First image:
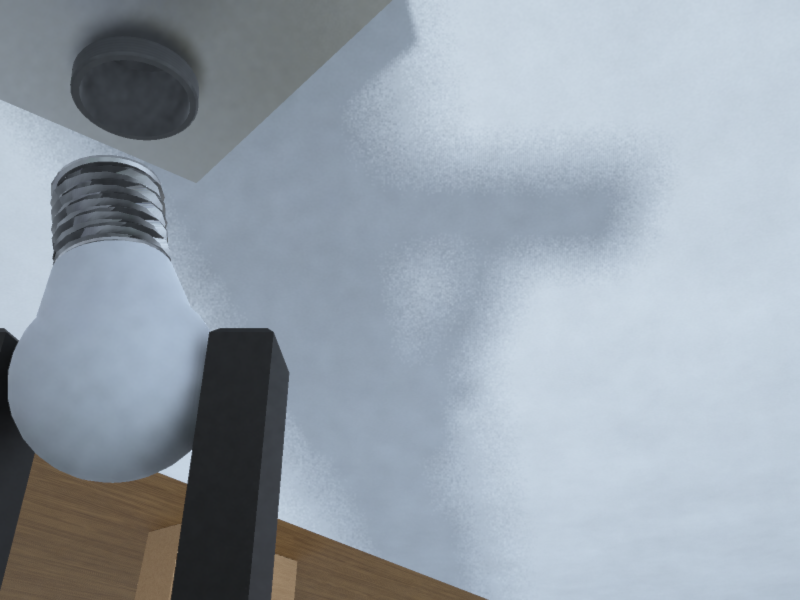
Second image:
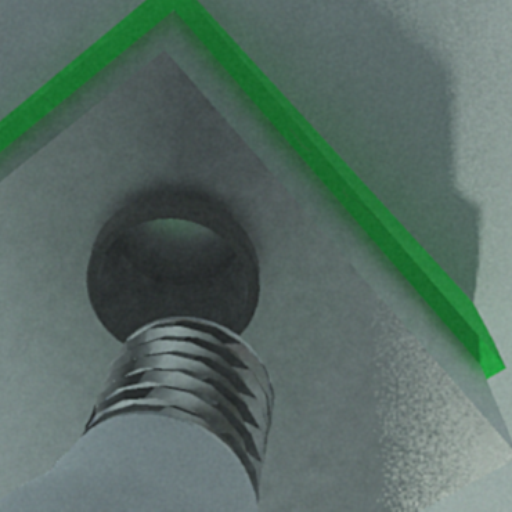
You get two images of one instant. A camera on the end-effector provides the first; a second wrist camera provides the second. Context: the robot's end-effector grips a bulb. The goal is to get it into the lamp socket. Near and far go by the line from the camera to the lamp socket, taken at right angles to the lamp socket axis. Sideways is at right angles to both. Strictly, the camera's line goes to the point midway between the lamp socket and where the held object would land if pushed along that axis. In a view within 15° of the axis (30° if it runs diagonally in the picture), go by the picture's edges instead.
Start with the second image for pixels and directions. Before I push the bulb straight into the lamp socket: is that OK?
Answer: Not yet. Swing the bulb's rear end 8° right, pivoting on its leading end. Move the bulb 3 mm left. Then push it straight in.
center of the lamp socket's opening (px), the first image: x=136, y=100
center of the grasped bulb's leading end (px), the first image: x=108, y=187
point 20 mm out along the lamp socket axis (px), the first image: x=128, y=191
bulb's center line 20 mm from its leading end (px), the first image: x=115, y=290
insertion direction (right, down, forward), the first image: [-0.12, -0.87, 0.47]
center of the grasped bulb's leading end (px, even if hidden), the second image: x=192, y=384
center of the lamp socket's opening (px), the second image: x=171, y=287
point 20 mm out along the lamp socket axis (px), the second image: x=160, y=383
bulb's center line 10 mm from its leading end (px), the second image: x=174, y=446
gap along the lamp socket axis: 19 mm
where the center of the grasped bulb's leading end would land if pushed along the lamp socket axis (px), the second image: x=198, y=292
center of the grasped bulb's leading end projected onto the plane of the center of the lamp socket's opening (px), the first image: x=117, y=101

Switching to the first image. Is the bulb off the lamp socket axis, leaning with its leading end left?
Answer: yes

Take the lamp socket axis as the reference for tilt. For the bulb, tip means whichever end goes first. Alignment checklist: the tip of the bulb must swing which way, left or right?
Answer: right
